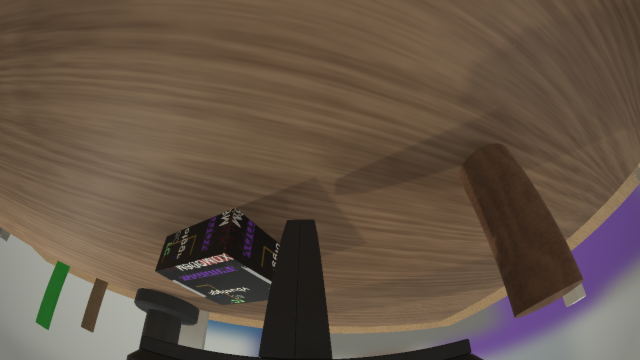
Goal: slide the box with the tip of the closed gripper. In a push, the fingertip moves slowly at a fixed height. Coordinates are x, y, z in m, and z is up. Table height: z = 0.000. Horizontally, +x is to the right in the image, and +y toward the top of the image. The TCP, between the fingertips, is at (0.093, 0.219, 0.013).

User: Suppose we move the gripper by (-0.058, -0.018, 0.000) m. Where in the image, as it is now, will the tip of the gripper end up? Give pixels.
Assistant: (199, 240)

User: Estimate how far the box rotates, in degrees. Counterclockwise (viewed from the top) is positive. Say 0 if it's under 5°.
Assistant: 32

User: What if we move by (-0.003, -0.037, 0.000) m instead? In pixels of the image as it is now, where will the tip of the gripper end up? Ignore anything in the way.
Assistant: (299, 261)

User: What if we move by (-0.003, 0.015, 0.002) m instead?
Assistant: (292, 208)

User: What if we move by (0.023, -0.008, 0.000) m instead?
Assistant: (349, 233)
